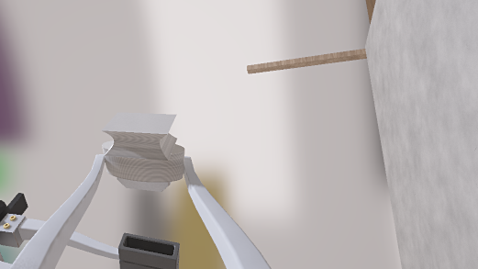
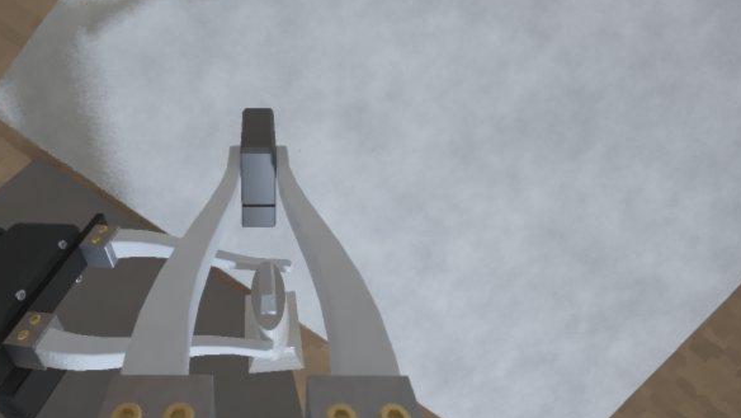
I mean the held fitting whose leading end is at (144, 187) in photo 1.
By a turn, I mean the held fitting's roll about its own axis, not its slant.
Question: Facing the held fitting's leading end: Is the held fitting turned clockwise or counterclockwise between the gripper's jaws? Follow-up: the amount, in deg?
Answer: counterclockwise, 15°
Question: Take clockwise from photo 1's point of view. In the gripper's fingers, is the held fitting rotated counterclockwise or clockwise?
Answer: clockwise
